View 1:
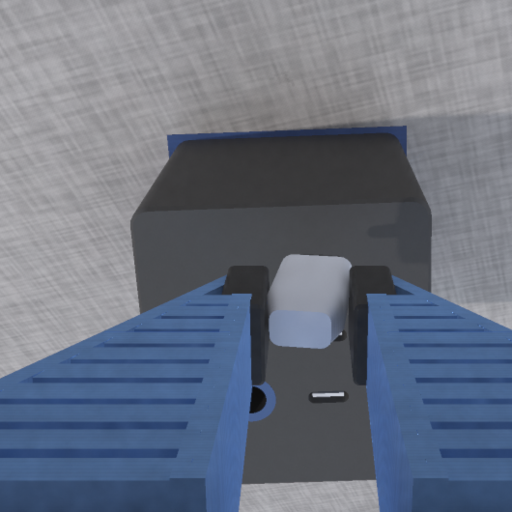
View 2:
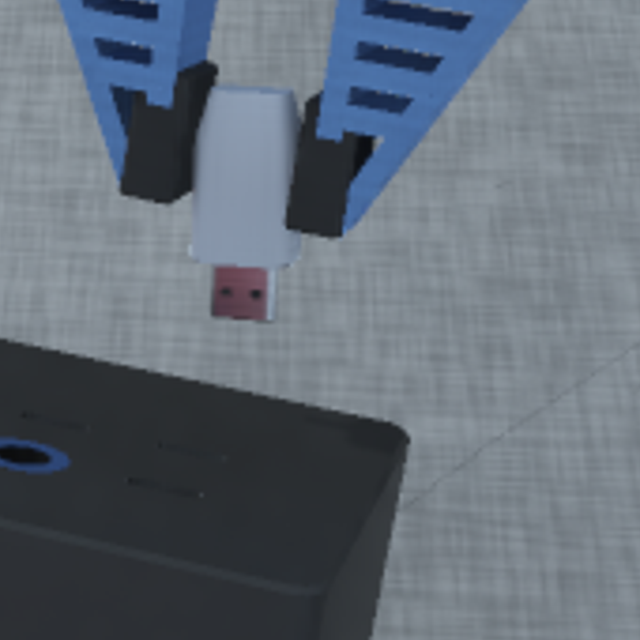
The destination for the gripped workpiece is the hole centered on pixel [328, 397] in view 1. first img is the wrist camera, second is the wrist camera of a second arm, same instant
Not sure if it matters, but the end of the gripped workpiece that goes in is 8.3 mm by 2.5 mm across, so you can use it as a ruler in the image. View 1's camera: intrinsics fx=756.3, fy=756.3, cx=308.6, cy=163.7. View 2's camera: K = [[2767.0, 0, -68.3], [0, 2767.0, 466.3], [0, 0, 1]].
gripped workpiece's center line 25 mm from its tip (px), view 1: [302, 321]
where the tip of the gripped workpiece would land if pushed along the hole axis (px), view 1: [320, 238]
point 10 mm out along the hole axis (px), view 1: [329, 425]
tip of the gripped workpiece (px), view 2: [242, 318]
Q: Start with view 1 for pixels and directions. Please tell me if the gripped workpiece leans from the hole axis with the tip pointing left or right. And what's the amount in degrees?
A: right, 8°
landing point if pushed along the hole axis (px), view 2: [227, 403]
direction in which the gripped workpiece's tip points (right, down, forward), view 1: [0.13, -0.25, 0.96]
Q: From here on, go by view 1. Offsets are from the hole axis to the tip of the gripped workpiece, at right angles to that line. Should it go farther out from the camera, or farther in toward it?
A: Farther out from the camera, 36 mm.
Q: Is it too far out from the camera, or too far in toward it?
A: Too far in toward the camera, 36 mm.
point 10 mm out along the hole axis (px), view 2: [179, 401]
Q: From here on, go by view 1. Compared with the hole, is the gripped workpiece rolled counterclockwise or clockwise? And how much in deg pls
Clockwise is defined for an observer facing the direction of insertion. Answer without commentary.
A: clockwise, 2°
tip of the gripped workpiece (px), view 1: [321, 260]
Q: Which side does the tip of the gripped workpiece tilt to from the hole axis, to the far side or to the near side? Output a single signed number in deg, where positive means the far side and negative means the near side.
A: 2
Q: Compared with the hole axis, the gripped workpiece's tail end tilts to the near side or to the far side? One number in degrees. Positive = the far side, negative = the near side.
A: -2
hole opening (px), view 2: [164, 487]
